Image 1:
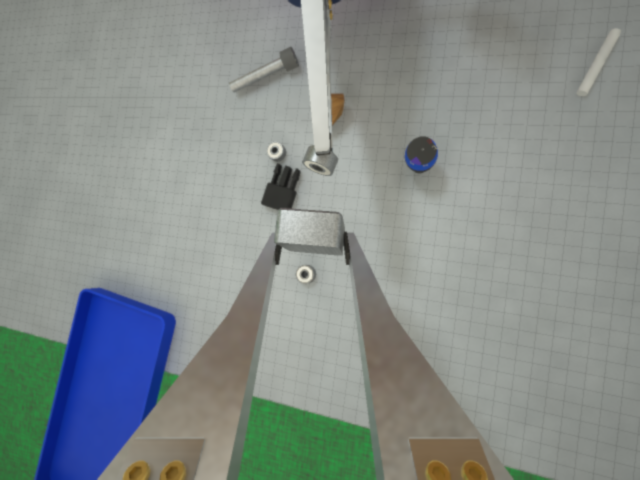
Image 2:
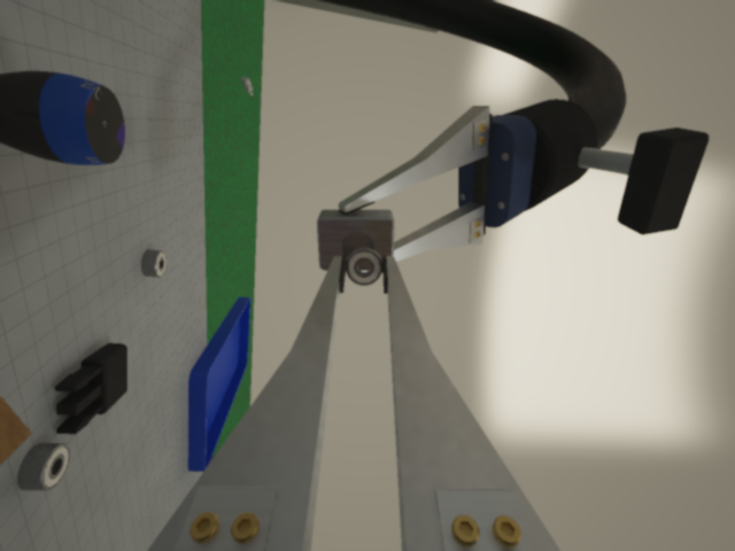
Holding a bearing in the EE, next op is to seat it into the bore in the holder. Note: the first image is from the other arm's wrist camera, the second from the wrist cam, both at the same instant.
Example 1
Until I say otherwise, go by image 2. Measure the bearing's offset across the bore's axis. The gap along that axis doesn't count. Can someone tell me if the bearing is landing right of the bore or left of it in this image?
It's landing right of it.
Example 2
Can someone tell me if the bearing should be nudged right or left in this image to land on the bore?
It should be nudged left.
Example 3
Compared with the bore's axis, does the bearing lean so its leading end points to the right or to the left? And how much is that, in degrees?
right, 1°
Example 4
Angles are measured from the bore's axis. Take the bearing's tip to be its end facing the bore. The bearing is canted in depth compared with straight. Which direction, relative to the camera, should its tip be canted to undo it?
Toward the camera
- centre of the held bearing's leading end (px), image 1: (317, 168)
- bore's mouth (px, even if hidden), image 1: (313, 218)
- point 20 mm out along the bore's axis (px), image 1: (316, 179)
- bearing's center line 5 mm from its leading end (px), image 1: (321, 159)
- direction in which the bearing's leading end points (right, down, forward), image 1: [-0.37, 0.92, -0.10]
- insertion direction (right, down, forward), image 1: [-0.10, 0.99, -0.12]
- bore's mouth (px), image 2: (357, 246)
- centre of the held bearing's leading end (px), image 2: (364, 265)
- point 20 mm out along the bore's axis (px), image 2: (357, 261)
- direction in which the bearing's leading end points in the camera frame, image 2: [0.01, -0.17, 0.99]
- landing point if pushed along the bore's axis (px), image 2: (364, 246)
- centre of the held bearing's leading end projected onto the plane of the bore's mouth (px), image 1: (312, 216)
